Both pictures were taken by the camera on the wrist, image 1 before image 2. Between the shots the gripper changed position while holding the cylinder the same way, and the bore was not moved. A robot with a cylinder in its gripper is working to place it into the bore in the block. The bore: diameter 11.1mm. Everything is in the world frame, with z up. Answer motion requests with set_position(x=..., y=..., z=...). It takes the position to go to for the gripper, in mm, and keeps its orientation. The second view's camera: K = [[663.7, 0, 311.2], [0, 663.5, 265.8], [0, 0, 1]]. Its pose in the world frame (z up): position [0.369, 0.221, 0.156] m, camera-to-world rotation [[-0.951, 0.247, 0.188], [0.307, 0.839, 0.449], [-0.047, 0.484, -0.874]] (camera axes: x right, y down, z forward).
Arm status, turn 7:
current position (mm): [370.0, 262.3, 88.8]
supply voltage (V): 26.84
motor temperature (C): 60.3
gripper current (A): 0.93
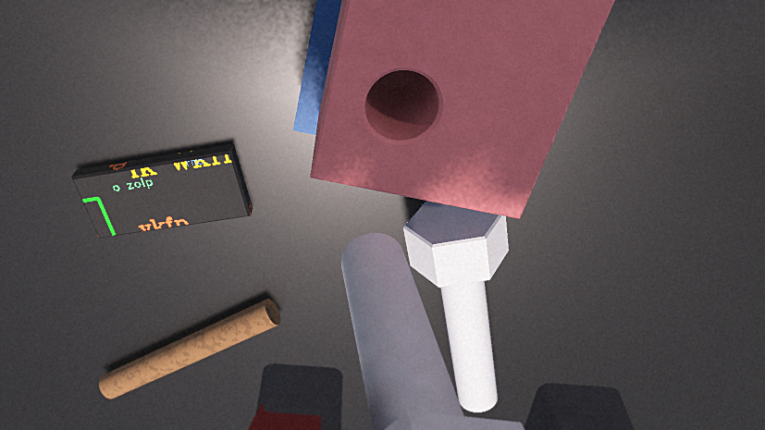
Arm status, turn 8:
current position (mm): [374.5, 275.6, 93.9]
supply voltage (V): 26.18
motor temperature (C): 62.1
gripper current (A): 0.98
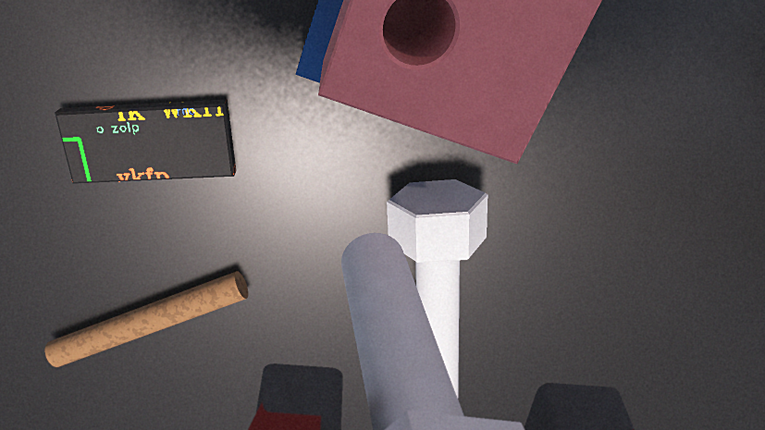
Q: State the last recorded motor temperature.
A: 62.1 C
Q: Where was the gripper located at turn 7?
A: [370.0, 262.3, 88.8]
